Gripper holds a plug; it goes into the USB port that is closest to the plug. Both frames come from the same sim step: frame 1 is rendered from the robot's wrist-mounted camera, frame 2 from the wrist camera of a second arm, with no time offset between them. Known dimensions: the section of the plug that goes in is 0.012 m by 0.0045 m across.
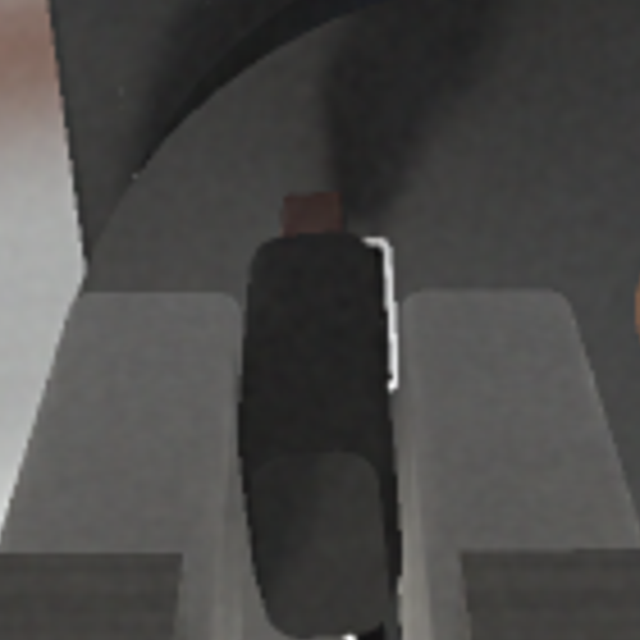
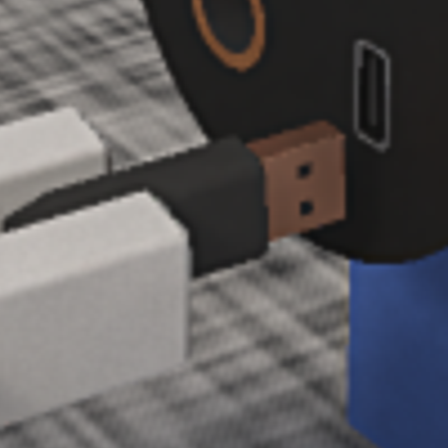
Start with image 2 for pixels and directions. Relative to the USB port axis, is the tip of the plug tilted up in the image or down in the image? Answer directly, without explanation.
Down

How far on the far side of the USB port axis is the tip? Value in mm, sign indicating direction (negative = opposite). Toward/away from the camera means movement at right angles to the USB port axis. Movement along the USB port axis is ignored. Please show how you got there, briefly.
Image 2: tip at x=336, y=168, USB port at x=372, y=95
Image 1: tip at x=319, y=265, USB port at x=356, y=315
Let g be the gap along the axis, d the offset away from image 2's camera, and s the offset downward in image 2
s ≈ 6.9 mm
In image 2 it looks 7.3 mm out along the axis: 0.83 g + 0.56 d - 0.01 s = 7.3
In image 1 it looks -3.0 mm out along the axis: 0.44 g - 0.72 d - 0.54 s = -3.0
Solving: g = 6.8 mm, d = 3.1 mm
=> 3.1

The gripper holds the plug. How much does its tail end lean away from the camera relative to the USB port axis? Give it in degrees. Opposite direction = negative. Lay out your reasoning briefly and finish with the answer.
If it were straight, the plug would be seen about 57° from end-on
It's seen about 65° from end-on
Its tail end leans 65 - 57 = 8° away from the camera, so its tip points towards the camera
=> 8

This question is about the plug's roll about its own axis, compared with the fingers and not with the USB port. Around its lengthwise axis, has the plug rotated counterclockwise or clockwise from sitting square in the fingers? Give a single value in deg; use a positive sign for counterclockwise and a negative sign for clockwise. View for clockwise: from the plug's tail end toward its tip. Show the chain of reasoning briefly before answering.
Across its tip, its midline runs from x=334, y=126 to x=337, y=210
Square in the fingers, that would run from x=337, y=128 to x=335, y=208
So it's rolled about 5° counterclockwise
=> 5
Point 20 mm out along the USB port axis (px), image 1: x=325, y=433
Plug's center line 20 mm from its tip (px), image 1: x=320, y=375
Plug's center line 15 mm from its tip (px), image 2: x=229, y=202
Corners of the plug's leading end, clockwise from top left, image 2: x=325, y=118, x=344, y=133, x=346, y=218, x=328, y=202
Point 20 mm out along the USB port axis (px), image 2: x=242, y=143
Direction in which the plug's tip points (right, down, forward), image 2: [0.87, -0.23, 0.44]
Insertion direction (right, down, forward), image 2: [0.80, -0.24, 0.55]
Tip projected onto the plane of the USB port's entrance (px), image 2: x=379, y=152
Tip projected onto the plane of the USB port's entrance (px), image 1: x=330, y=231

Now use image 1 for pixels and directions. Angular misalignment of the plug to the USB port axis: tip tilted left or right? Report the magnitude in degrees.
7 deg left
